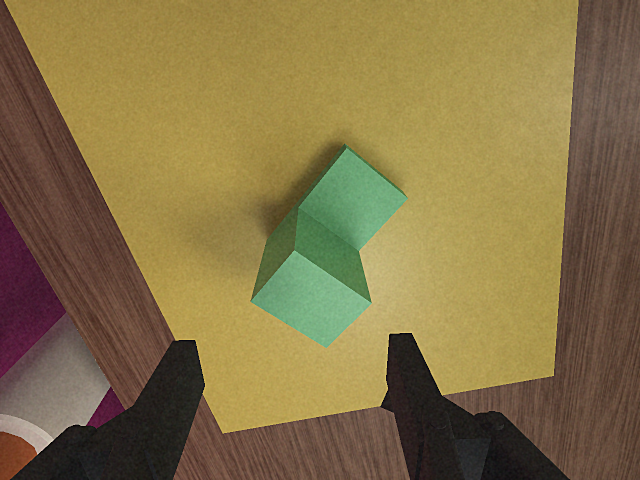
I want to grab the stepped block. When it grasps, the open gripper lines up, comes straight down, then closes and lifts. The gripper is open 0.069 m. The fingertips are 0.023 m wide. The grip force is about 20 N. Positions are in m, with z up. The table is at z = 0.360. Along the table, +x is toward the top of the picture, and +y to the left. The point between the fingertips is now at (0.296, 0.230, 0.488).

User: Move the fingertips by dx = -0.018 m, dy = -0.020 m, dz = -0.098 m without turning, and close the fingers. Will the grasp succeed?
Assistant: No.

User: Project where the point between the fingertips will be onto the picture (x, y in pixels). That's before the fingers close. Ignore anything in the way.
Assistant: (333, 269)

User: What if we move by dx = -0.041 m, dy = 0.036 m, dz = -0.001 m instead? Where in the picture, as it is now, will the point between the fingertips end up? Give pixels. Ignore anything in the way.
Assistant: (211, 435)

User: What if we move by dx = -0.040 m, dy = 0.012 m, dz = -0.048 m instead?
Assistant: (277, 353)

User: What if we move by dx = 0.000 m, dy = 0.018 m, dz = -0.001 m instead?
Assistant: (245, 359)

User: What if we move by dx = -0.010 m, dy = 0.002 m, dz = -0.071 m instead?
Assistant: (296, 281)
